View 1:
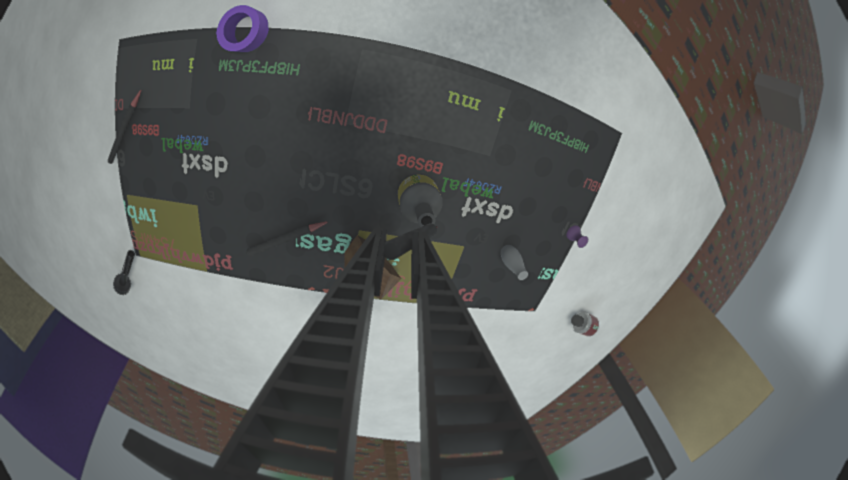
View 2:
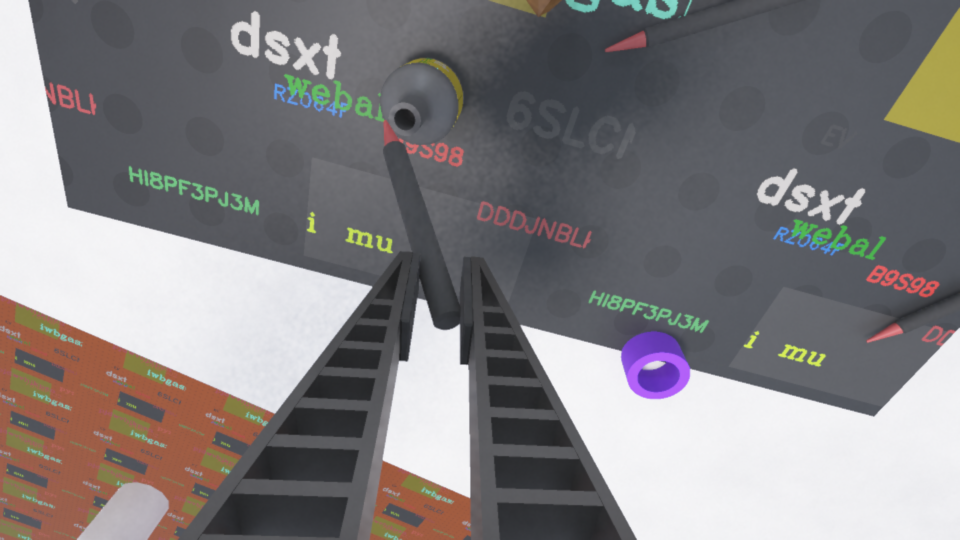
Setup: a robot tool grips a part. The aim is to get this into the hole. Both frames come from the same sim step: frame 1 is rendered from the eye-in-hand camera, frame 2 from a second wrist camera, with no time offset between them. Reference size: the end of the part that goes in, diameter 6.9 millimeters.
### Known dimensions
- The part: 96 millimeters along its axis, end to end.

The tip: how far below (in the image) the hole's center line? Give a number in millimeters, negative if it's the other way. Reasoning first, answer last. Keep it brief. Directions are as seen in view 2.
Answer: Tip at (385, 121), hole at (404, 119)
Gap along the axis ≈ 8.7 mm
Pushed straight in, it lands at (390, 117)
Its miss has a component of 2.3 px up in the image
Scale that way ≈ 2.54 px/mm
Offset = 2.3 / 2.54 = 0.9 mm
Final answer: -0.9
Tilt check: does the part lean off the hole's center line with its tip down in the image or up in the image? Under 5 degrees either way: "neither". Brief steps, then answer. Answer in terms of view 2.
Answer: Tip at (385, 121)
50 mm back along its center line: (412, 208)
If it were straight, that would be at (343, 156)
The difference has a component of 58.5 px down in the image
At about 3.09 px/mm, that's 58.5 / 3.09 = 18.9 mm
Its rear end leans asin(18.9 / 50) = 22° that way, so its tip points up in the image
Final answer: up
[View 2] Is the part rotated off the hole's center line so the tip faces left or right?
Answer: left
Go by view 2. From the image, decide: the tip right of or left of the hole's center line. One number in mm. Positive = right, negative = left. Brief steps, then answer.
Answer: Tip at (385, 121), hole at (404, 119)
Gap along the axis ≈ 8.7 mm
Pushed straight in, it lands at (390, 117)
Its miss has a component of 13.9 px left
Scale that way ≈ 2.43 px/mm
Offset = 13.9 / 2.43 = 5.7 mm
Final answer: -5.7
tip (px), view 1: (436, 227)
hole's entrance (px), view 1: (426, 220)
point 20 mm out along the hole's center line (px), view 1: (431, 234)
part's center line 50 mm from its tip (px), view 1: (418, 236)
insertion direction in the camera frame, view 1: [-0.14, -0.52, 0.84]
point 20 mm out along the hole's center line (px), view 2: (393, 130)
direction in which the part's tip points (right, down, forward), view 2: [-0.30, -0.76, 0.58]
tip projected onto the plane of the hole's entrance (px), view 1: (434, 221)
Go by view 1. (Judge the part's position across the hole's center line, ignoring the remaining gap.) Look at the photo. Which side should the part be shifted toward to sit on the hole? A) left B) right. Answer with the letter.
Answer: A
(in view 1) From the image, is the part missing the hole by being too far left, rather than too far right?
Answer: No
